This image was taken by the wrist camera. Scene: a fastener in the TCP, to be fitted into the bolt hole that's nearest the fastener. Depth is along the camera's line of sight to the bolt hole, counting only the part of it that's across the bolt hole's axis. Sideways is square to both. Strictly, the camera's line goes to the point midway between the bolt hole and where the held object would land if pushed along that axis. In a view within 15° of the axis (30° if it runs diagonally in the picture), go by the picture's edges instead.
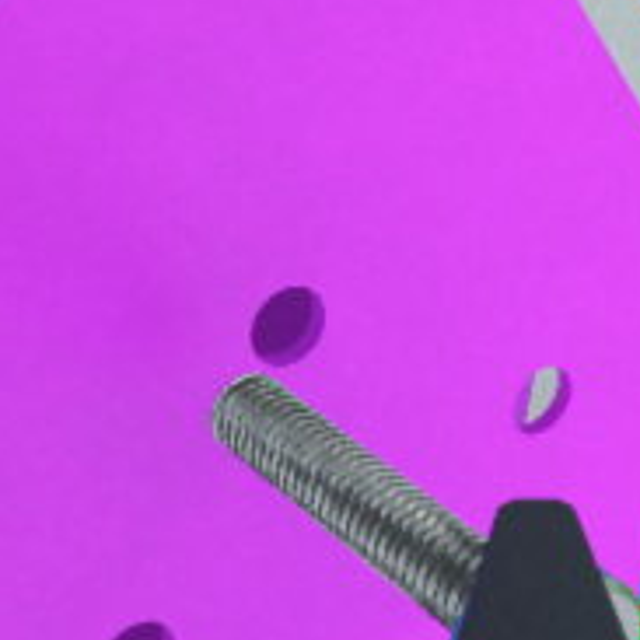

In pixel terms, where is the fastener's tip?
(243, 408)

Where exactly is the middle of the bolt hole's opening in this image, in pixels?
(288, 326)

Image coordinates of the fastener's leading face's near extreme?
(219, 389)

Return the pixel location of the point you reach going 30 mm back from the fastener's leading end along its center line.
(444, 565)

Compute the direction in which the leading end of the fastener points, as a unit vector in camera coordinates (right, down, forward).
[-0.64, -0.50, 0.59]

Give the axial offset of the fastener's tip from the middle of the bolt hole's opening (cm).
0.9 cm

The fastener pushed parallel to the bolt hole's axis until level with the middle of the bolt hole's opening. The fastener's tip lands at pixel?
(197, 368)

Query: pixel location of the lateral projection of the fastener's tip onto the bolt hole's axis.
(336, 364)

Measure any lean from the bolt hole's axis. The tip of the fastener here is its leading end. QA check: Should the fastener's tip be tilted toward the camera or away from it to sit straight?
The tip should be tilted 2° away from the camera.

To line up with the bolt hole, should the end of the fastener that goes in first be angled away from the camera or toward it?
away

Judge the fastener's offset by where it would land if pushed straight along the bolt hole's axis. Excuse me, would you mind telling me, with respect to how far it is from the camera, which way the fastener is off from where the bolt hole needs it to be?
Too near the camera

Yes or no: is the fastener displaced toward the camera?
Yes

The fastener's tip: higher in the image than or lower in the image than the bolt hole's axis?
Lower

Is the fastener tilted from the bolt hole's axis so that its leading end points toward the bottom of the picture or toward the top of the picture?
Down

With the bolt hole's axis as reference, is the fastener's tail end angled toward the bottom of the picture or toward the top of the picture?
Up
